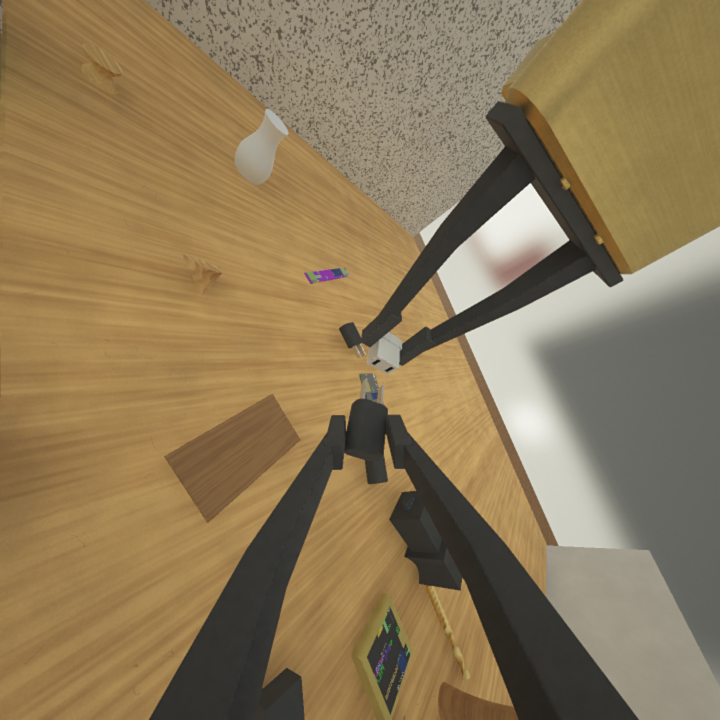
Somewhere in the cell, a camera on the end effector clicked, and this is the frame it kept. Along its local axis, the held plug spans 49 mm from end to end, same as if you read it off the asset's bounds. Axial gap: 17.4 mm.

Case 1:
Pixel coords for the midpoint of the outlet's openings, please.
(382, 365)

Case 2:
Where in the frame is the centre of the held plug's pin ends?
(373, 383)

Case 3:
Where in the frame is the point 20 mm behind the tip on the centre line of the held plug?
(369, 409)

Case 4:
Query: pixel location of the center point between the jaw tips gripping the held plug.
(365, 425)

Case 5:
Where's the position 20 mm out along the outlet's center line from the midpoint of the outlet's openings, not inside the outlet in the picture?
(380, 389)

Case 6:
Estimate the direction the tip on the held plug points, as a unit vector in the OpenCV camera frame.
[0.16, -0.79, 0.59]

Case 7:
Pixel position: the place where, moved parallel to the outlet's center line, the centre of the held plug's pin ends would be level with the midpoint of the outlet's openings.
(375, 362)

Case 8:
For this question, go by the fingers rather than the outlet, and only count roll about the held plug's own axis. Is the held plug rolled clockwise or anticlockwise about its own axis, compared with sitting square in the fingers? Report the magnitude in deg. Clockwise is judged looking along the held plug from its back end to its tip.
clockwise, 23°

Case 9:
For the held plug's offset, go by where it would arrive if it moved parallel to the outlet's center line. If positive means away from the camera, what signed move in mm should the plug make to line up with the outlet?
+3 mm

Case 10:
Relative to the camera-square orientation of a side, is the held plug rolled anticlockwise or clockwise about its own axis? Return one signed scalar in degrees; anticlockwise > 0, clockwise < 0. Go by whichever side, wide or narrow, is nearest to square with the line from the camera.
-21

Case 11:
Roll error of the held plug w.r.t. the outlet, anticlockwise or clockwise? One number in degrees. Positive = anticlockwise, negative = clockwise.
+14

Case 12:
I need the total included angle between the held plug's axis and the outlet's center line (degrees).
2°
